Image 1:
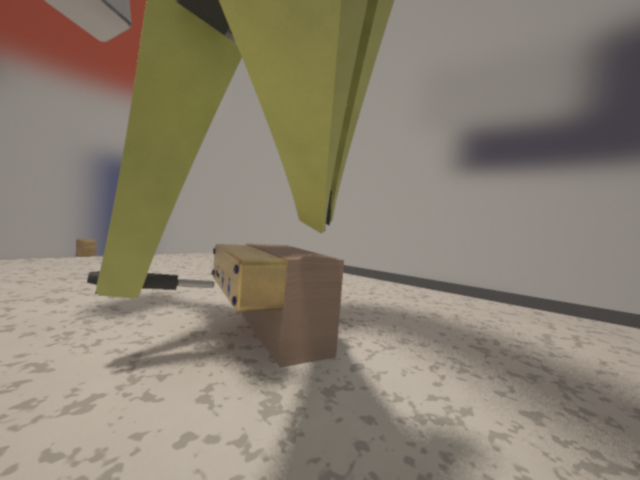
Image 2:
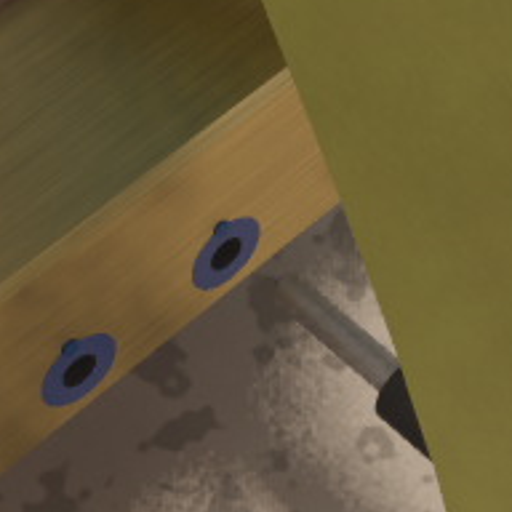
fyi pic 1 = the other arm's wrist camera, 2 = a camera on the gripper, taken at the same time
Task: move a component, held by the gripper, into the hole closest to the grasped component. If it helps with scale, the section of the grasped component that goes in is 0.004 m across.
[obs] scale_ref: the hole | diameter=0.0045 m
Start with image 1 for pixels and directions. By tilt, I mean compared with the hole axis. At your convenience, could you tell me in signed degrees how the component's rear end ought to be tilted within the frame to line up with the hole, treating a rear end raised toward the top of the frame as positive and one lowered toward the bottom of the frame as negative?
-5°
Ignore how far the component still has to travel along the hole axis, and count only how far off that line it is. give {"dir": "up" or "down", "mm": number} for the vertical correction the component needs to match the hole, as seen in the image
{"dir": "down", "mm": 2.0}
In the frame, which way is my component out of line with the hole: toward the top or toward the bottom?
top
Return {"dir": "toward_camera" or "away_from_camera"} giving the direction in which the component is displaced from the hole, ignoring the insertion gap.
{"dir": "toward_camera"}
